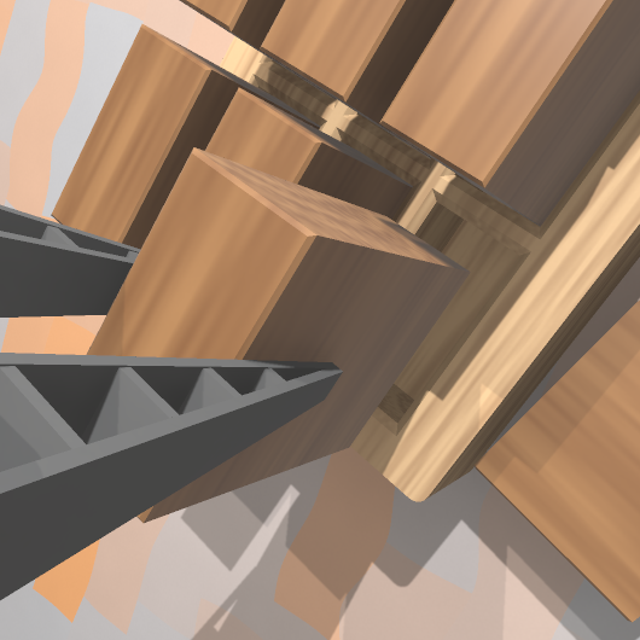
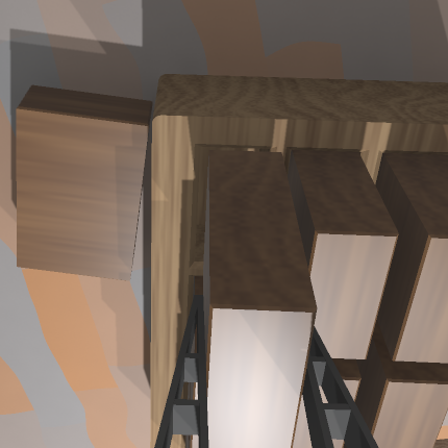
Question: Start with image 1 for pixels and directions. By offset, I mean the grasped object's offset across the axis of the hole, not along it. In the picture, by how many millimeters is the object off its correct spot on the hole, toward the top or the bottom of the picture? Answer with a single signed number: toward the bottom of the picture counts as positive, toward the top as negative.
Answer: +4.7 mm
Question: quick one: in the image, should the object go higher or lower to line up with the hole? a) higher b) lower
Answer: a
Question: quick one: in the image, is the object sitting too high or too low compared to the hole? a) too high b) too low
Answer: b
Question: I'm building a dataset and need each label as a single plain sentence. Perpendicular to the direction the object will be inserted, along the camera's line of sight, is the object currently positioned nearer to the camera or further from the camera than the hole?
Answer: It is positioned further from the camera.
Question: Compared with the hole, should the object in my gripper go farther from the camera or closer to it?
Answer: It should go closer to the camera.
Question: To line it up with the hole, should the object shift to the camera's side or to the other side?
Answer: the camera's side
